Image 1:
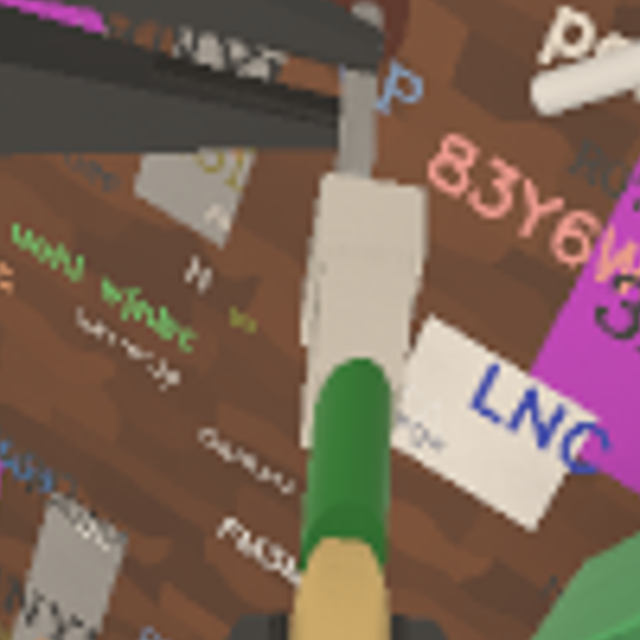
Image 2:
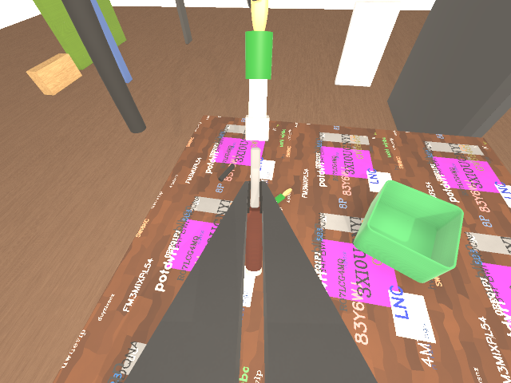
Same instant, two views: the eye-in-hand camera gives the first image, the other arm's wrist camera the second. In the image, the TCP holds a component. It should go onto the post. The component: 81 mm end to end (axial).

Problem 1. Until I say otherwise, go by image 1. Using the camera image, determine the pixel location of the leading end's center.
[364, 233]

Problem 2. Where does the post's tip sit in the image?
[352, 199]

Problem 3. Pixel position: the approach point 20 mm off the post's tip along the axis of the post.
[345, 298]

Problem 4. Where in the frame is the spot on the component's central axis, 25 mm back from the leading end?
[355, 365]

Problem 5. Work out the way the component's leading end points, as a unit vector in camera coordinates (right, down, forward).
[0.05, -0.73, 0.68]

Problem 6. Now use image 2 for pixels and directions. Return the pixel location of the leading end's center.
[257, 138]

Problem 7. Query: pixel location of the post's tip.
[255, 147]

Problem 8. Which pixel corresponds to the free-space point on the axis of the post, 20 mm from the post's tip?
[256, 114]

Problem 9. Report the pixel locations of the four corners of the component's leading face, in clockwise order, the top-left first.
[246, 136], [267, 136], [268, 140], [245, 140]

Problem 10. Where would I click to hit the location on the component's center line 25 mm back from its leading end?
[257, 95]

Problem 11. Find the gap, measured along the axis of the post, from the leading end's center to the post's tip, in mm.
5.5 mm

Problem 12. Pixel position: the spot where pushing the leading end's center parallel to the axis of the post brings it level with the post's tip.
[256, 147]

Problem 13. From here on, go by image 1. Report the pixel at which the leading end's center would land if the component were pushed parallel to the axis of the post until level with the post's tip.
[366, 207]

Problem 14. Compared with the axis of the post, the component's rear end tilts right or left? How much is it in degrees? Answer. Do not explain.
Left, 0.3°

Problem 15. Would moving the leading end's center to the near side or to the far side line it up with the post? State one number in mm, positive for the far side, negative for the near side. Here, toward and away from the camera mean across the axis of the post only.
-0.9

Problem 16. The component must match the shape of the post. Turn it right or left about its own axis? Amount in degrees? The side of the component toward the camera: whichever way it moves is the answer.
0.0°
